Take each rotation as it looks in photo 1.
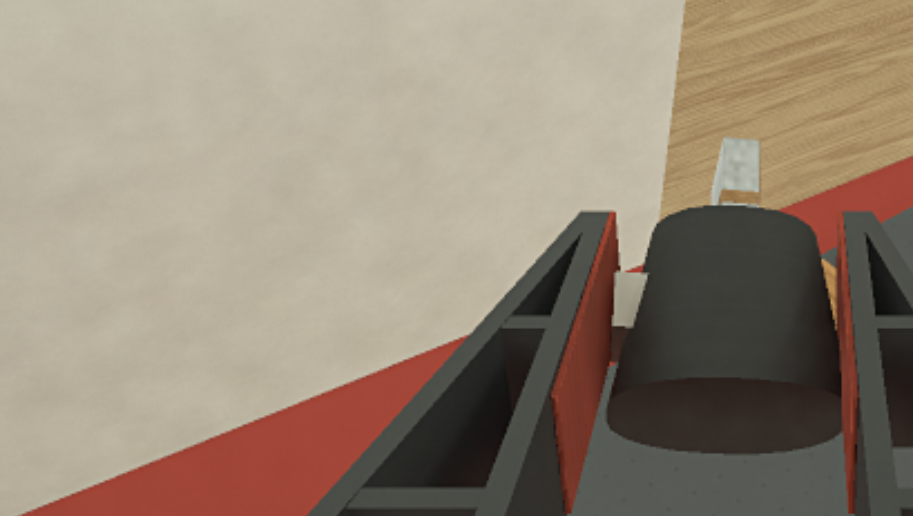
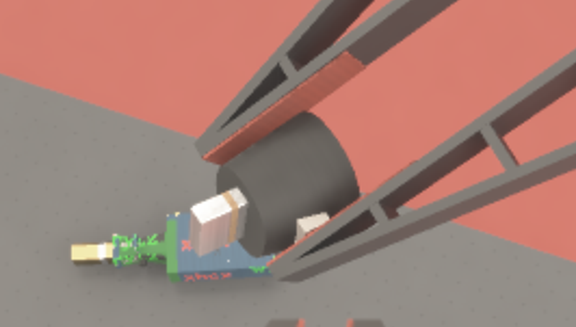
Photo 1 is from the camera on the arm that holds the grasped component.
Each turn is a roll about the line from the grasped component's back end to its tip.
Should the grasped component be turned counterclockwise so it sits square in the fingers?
Yes
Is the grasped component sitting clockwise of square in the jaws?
Yes
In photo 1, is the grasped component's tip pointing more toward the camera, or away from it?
Away
